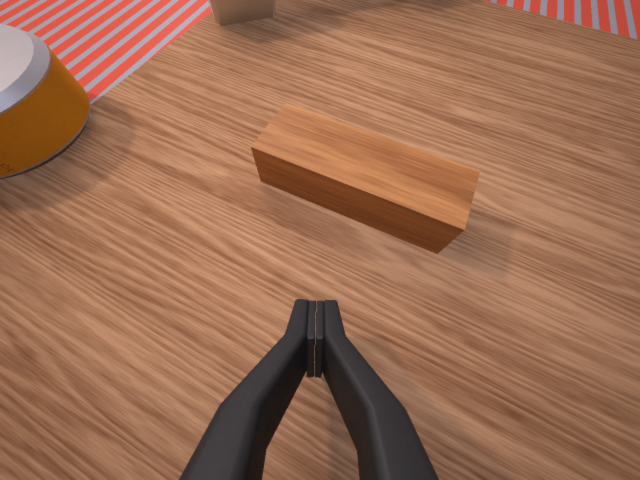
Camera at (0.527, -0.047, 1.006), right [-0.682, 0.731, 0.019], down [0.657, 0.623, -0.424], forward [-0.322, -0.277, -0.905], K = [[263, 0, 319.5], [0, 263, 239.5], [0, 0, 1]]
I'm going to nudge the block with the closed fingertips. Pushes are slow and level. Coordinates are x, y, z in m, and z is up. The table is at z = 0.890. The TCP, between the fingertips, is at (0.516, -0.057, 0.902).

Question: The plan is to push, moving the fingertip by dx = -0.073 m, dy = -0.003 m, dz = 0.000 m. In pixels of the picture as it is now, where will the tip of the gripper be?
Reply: (416, 199)

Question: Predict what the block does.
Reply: It slides, and turns counterclockwise by about 25° (seen from above).

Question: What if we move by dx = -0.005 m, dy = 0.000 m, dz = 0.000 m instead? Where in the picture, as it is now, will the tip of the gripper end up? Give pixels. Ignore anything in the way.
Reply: (324, 309)
